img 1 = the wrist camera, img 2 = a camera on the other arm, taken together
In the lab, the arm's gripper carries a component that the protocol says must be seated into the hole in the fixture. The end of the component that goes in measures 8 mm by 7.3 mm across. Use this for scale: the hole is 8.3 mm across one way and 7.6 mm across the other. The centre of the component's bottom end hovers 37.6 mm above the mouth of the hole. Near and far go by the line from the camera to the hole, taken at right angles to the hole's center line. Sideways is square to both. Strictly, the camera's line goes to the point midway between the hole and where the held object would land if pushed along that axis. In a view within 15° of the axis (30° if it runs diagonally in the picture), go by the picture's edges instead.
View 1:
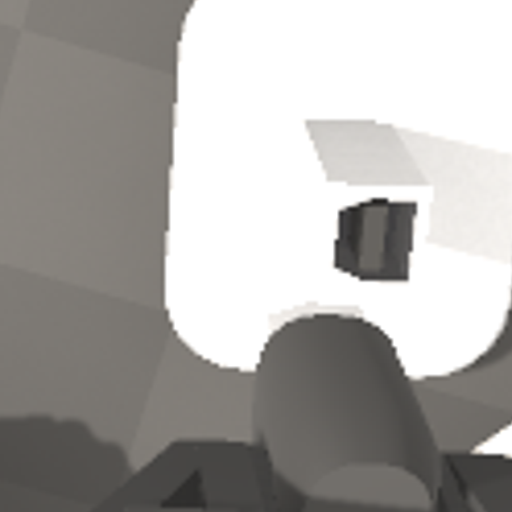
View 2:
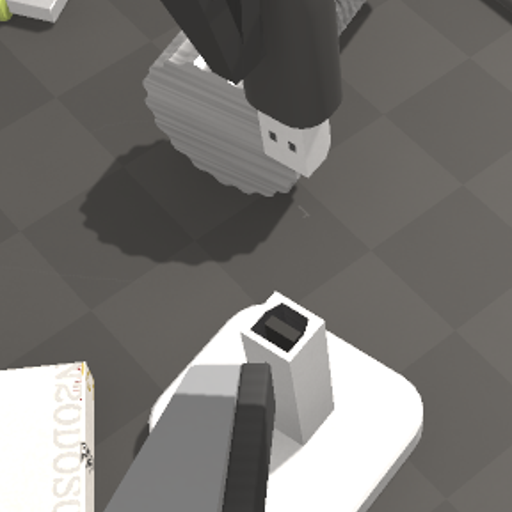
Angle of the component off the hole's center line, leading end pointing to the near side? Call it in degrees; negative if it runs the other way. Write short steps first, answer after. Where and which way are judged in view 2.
If it were straight, the component would be seen about 40° from end-on
It's seen about 40° from end-on
Its back end leans 40 - 40 = 0°
Final answer: 0
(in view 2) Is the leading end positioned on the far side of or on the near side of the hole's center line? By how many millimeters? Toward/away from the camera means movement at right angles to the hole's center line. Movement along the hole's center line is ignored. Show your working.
View 2: leading end at (301, 150), hole at (282, 326)
View 1: leading end at (309, 349), hole at (374, 240)
Let g be the gap along the axis, d the offset away from view 2's camera, and s the offset to the right in view 2
s ≈ 6.9 mm
In view 2 it looks 25.3 mm out along the axis: 0.53 g + 0.85 d - 0.03 s = 25.3
In view 1 it looks -8.2 mm across the axis (right is positive): -0.97 d - 0.25 s = -8.2
Solving: g = 37.4 mm, d = 6.7 mm
Final answer: 6.7 mm to the far side
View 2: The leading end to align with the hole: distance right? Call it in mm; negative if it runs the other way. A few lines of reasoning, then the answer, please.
Leading end at (301, 150), hole at (282, 326)
Gap along the axis ≈ 37.6 mm
Pushed straight in, it lands at (317, 289)
Its miss has a component of 39.8 px right
Scale that way ≈ 5.75 px/mm
Offset = 39.8 / 5.75 = 6.9 mm
Final answer: -6.9
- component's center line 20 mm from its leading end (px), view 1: (335, 437)
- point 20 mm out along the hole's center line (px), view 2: (271, 260)
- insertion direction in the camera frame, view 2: [-0.01, 0.48, 0.88]
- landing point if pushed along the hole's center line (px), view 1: (277, 232)
